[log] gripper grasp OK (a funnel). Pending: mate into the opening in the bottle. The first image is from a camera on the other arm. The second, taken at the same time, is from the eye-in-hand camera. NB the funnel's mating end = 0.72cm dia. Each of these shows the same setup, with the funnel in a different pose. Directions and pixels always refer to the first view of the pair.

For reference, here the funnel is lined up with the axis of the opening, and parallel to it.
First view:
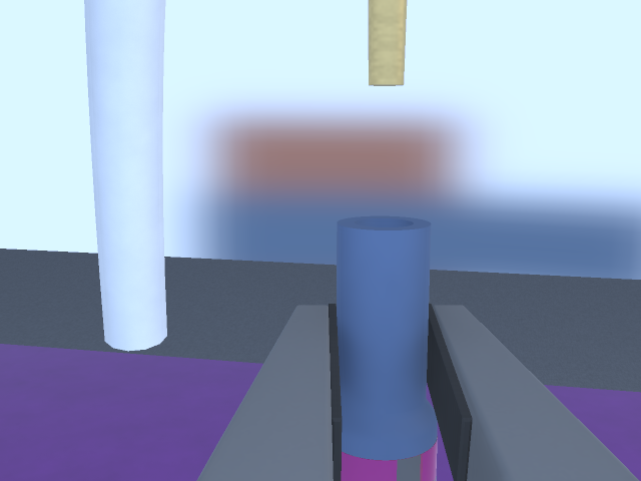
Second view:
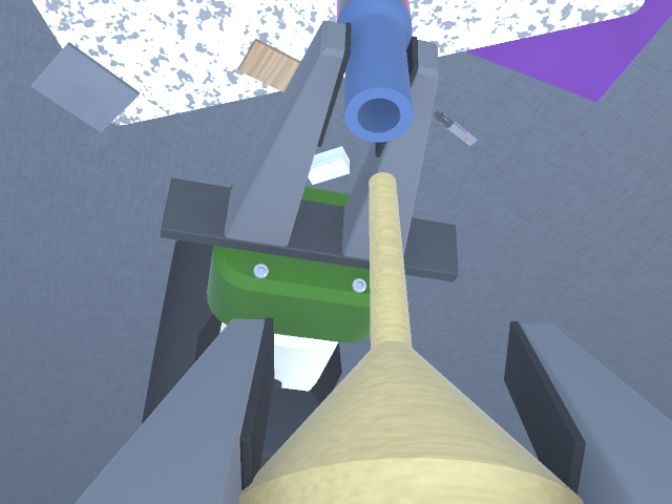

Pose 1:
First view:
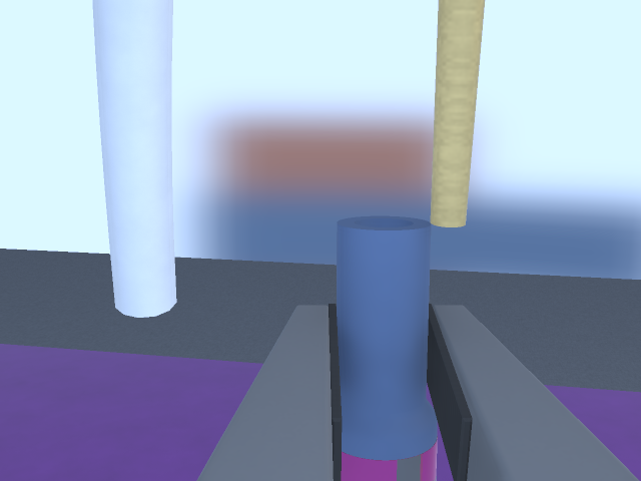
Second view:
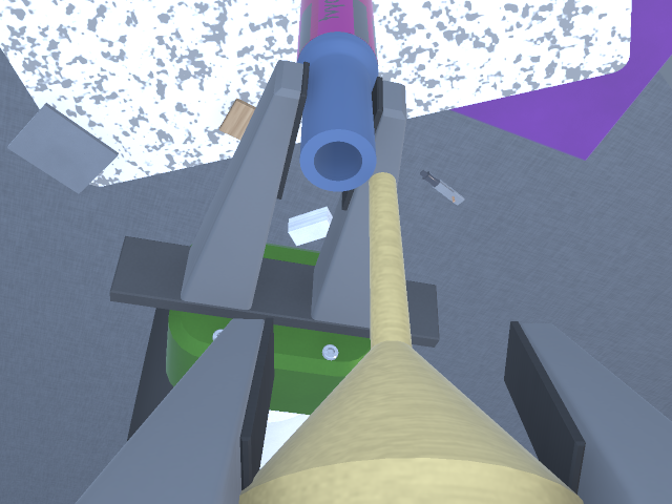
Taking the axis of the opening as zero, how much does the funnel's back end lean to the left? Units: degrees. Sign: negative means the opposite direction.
-1.2
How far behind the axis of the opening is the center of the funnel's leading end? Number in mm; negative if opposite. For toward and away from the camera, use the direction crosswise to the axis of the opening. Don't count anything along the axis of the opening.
-1
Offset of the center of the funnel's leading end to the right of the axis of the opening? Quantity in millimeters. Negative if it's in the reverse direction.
11
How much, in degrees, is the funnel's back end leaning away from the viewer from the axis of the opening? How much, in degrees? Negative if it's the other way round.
-5.0
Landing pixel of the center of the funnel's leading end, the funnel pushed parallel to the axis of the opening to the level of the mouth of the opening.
(447, 225)
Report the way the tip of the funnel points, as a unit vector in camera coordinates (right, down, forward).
[-0.01, 0.96, 0.27]
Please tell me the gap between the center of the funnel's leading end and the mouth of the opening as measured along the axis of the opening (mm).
0 mm

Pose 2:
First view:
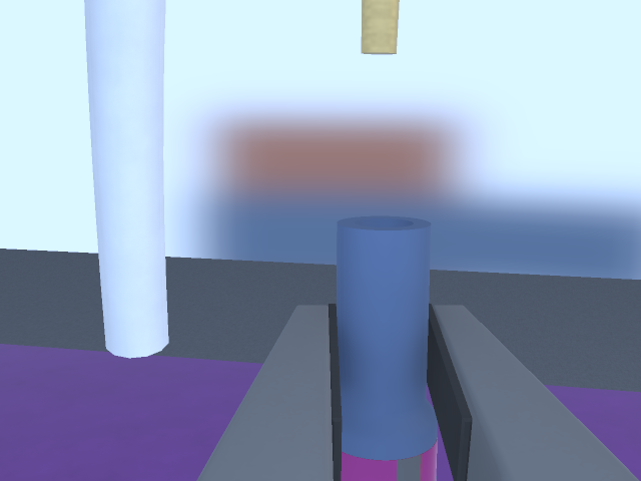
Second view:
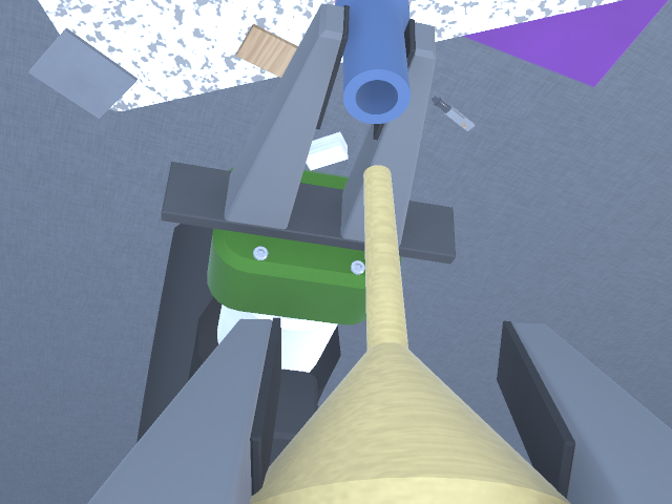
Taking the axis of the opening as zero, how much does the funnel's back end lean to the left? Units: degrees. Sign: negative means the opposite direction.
-1.2
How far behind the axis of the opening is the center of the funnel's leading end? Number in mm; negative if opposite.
1
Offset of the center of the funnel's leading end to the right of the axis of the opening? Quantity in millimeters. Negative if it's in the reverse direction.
-1
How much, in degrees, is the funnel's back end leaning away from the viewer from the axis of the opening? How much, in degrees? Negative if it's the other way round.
-1.9
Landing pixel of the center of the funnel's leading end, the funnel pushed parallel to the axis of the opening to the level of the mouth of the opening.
(376, 221)
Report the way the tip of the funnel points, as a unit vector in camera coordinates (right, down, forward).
[-0.02, 0.98, 0.21]
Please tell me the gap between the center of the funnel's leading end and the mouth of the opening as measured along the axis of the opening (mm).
28 mm

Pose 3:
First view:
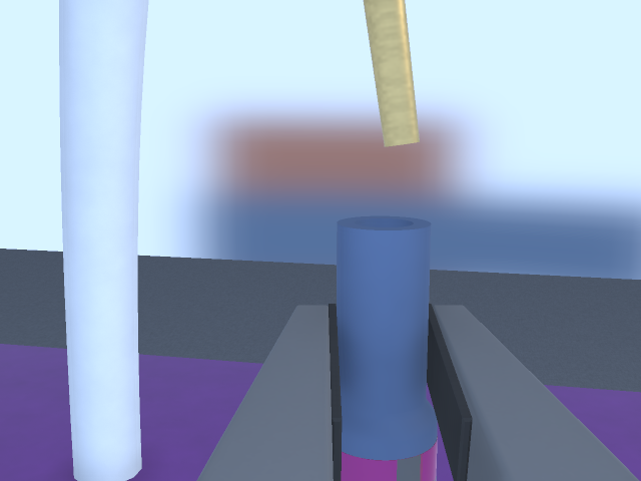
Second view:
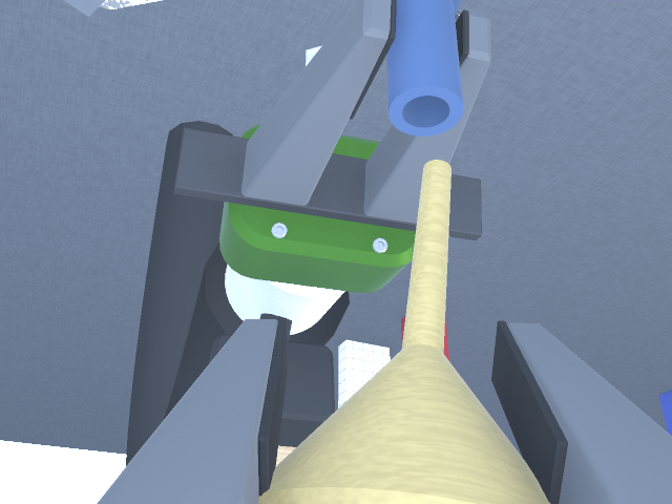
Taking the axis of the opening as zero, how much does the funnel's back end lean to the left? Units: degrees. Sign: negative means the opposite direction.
8.3
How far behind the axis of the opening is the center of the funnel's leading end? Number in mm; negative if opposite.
-2
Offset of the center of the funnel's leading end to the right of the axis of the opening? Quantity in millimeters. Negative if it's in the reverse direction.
3
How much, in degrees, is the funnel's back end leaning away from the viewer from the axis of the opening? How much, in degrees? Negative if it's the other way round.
1.6
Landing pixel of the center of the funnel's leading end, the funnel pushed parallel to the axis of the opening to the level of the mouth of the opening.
(400, 224)
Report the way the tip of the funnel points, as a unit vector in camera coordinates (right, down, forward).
[0.14, 0.98, 0.14]
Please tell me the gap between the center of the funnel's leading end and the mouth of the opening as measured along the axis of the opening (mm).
13 mm

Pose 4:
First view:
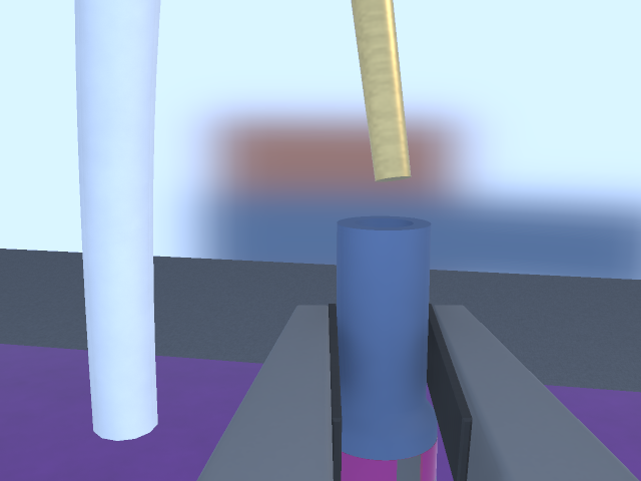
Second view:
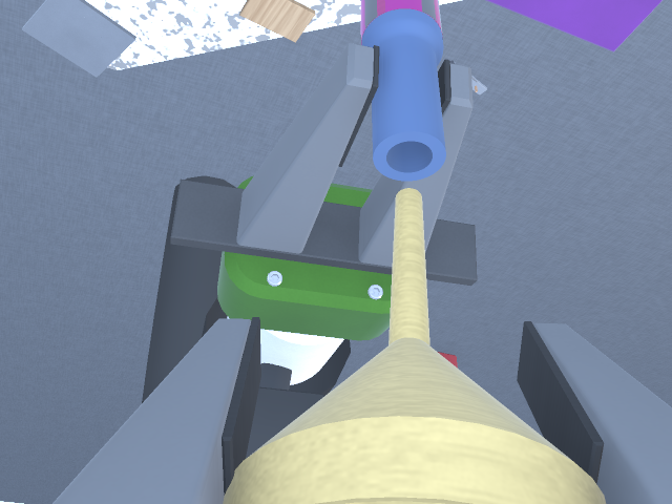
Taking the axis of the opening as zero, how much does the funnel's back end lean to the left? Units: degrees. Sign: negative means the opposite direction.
7.7
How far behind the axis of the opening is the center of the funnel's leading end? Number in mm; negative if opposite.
-4
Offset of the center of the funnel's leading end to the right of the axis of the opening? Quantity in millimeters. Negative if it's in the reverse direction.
1
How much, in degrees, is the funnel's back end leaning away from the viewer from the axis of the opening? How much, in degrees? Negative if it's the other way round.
11.1
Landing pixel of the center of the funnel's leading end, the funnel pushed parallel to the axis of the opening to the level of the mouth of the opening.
(392, 227)
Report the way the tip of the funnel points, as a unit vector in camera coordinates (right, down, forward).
[0.11, 0.99, -0.03]
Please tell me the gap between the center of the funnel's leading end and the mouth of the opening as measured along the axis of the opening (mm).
8 mm

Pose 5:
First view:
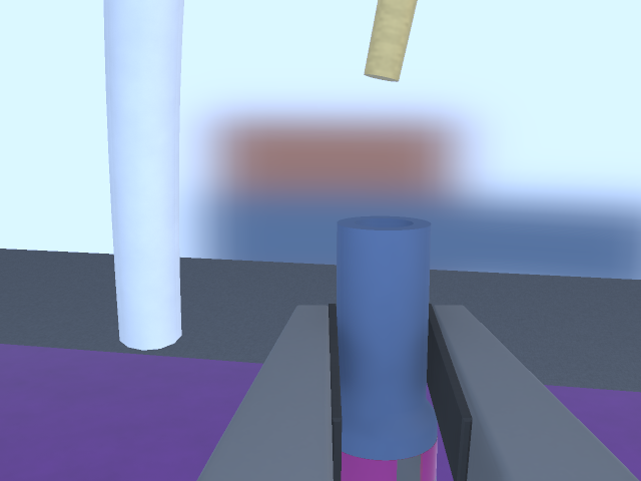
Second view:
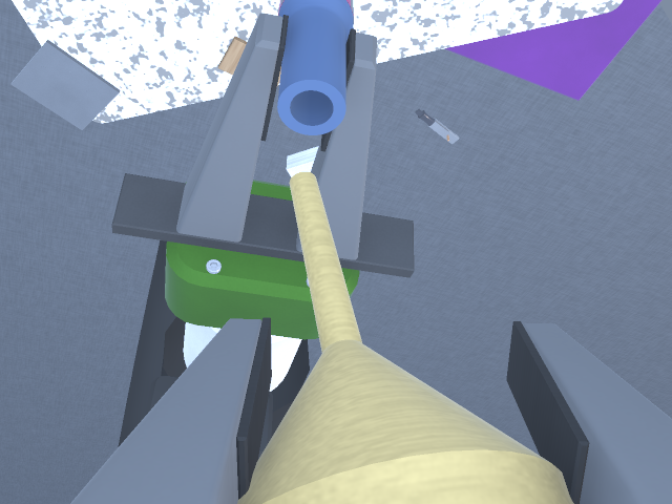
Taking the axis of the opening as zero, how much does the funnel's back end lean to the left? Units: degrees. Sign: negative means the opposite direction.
-11.2
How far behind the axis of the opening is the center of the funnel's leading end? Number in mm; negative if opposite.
-1
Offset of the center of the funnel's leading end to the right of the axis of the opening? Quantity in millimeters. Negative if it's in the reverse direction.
-1
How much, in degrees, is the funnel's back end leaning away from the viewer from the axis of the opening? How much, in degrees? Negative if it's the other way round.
2.6
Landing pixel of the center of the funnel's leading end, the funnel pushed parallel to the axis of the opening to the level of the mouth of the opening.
(378, 223)
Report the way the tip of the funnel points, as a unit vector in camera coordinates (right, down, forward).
[-0.20, 0.97, 0.15]
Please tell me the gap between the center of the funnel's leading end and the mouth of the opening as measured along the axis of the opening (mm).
24 mm
